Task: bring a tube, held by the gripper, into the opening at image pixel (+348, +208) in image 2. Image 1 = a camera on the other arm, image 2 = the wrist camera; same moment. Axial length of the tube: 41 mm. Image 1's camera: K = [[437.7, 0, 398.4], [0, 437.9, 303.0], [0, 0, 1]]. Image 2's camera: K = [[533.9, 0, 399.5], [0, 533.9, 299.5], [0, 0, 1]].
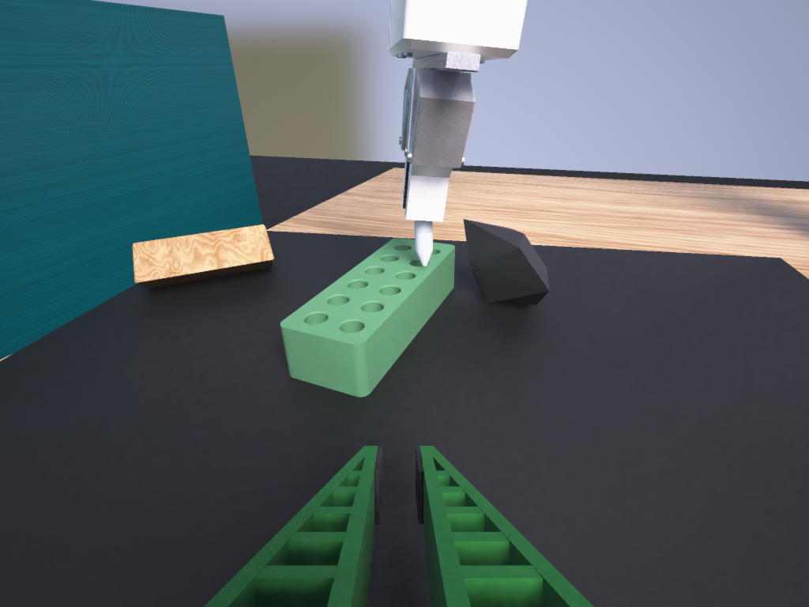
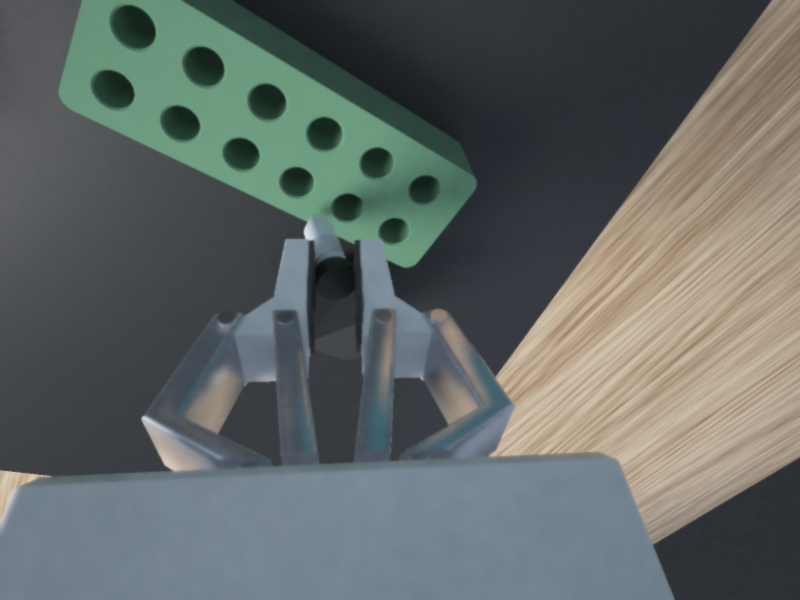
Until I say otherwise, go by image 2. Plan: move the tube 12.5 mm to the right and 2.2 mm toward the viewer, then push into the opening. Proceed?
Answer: No. Swing the tube's rear end 11.2° to the left, pivoting on its leading end. Then make that move, and guide it straight in.
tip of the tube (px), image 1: (424, 265)
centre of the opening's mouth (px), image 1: (419, 262)
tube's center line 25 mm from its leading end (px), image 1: (423, 224)
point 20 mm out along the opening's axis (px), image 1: (418, 232)
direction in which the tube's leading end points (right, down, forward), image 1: [0.05, 0.95, 0.29]
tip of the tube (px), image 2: (314, 216)
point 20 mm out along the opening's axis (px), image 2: (349, 237)
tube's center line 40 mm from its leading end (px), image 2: (336, 281)
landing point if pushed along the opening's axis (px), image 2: (314, 212)
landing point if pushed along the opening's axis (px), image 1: (424, 270)
